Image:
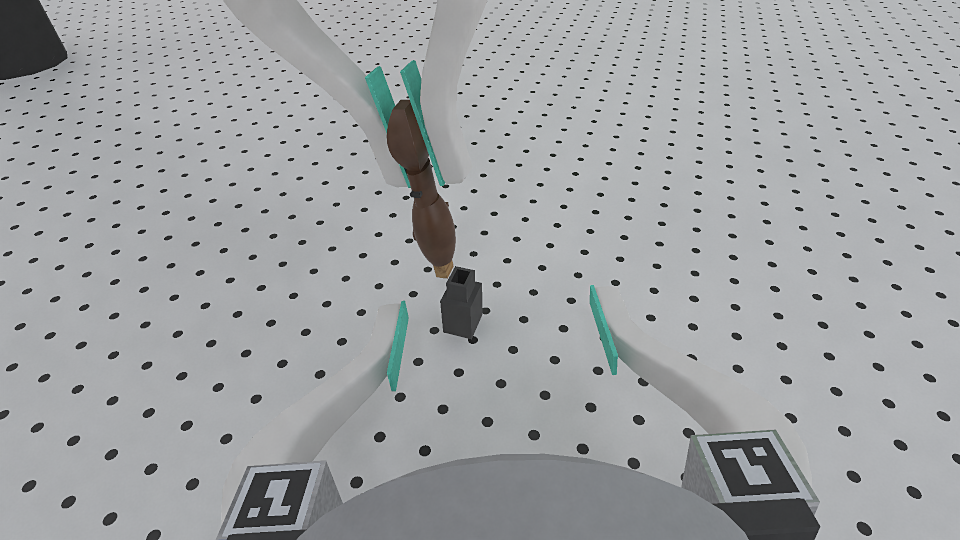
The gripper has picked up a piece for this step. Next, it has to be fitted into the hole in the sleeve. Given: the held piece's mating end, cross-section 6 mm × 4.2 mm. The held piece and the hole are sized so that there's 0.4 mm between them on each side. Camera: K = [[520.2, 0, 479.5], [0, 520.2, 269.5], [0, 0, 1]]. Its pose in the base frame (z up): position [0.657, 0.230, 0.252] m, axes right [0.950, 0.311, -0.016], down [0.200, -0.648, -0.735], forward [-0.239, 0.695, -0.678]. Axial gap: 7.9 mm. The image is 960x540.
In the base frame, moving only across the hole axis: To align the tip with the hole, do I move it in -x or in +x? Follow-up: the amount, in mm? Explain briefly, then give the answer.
Move right ≈ 5.2 mm, along [0.92, 0.39, 0.00]
Move away from the camera ≈ 5.6 mm, along [-0.39, 0.92, 0.00]
x: 5.2 × 0.92 + 5.6 × -0.39 = 2.6 mm
So: +x, 2.6 mm

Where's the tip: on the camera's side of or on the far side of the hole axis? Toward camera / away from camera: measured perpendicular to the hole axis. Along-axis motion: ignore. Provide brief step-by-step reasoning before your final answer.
Tip at [445, 272], hole at [460, 276]
Gap along the axis ≈ 7.9 mm
Pushed straight in, it lands at [446, 288]
Its miss has a component of 11.1 px towards the camera
Scale that way ≈ 1.97 px/mm
Offset = 11.1 / 1.97 = 5.6 mm
So: Camera's side

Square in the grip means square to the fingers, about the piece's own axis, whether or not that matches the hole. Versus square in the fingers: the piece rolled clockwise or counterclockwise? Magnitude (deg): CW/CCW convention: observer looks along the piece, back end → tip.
Clockwise, 1 degree

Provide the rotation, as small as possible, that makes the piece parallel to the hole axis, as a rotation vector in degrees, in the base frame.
[-3, 6, 0]

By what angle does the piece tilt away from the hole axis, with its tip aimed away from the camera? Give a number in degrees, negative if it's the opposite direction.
1

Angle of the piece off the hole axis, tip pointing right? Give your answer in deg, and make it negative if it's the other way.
7

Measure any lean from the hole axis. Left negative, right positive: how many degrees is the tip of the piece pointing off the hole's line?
7°

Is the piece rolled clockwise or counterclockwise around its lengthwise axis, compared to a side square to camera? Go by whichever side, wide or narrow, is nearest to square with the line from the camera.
Clockwise

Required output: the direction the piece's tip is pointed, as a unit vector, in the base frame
[0.10, 0.06, -0.99]
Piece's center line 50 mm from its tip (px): [411, 141]
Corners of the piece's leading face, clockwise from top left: [442, 265], [453, 266], [447, 279], [436, 277]
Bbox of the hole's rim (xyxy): [450, 268, 470, 284]
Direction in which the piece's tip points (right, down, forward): [0.13, 0.71, 0.69]
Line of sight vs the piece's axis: 47 degrees
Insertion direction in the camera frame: [0.02, 0.74, 0.68]
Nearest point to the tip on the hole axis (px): [459, 260]
